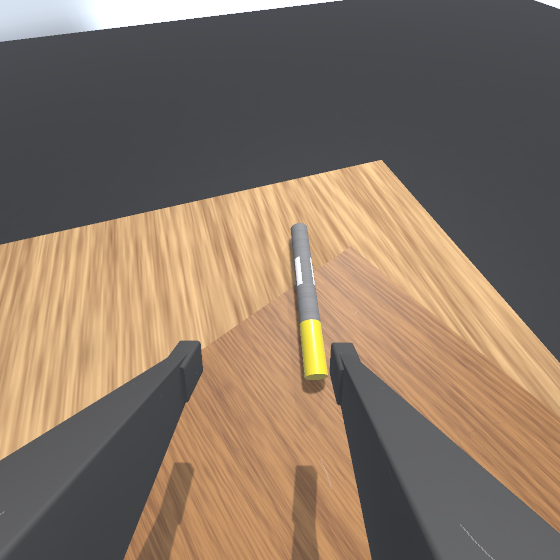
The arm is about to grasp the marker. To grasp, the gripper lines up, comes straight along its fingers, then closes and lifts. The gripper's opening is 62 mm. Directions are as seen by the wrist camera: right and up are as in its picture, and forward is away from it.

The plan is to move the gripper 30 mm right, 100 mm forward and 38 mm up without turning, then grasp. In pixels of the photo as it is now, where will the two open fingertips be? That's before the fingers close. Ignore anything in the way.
[270, 278] and [344, 279]

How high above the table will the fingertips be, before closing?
11 mm

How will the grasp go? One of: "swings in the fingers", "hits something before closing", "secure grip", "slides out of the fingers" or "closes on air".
secure grip

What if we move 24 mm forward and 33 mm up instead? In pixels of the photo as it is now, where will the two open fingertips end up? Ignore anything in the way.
[213, 286] and [322, 287]

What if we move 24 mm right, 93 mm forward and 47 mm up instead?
[262, 268] and [339, 269]

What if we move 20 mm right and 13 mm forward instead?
[246, 350] and [363, 351]

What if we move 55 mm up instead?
[202, 243] and [330, 244]

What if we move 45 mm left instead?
[110, 356] and [236, 358]

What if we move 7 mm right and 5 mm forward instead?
[219, 354] and [343, 356]

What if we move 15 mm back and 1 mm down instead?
[192, 367] and [336, 369]

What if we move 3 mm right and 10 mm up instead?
[209, 337] and [336, 338]
